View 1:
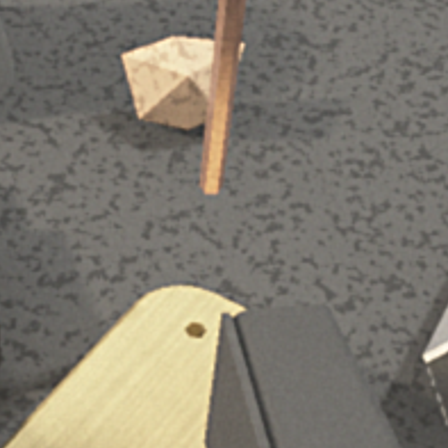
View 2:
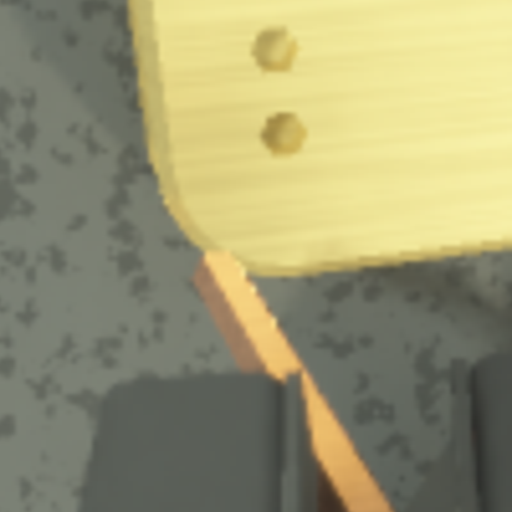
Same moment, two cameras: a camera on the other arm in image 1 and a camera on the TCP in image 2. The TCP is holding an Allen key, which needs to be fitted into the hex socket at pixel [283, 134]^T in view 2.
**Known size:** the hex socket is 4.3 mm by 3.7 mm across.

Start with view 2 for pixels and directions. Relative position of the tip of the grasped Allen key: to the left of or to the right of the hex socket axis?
Left
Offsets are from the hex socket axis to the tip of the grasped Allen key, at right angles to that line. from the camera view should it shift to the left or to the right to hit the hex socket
to the right
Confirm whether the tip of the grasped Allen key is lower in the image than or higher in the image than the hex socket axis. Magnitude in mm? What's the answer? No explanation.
6 mm lower
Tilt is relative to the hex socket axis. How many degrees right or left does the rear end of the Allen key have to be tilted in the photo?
2° left.
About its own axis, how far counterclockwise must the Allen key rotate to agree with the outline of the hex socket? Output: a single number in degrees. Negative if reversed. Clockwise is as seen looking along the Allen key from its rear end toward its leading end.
0
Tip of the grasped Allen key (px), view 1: [211, 187]
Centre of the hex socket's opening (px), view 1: [195, 330]
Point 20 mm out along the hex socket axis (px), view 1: [206, 248]
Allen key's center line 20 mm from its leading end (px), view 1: [222, 90]
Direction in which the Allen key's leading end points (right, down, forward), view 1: [0.02, 0.64, 0.77]
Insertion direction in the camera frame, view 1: [0.00, 0.66, 0.75]
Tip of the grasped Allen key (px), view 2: [217, 274]
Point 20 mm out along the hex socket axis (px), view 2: [319, 183]
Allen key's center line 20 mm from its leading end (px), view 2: [261, 348]
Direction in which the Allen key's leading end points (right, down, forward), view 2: [-0.31, -0.31, 0.90]
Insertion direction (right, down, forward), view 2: [-0.28, -0.32, 0.91]
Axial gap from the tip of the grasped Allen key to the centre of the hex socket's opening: 24 mm
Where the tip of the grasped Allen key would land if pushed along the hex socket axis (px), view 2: [187, 202]
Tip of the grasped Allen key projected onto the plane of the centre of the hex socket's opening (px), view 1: [197, 289]
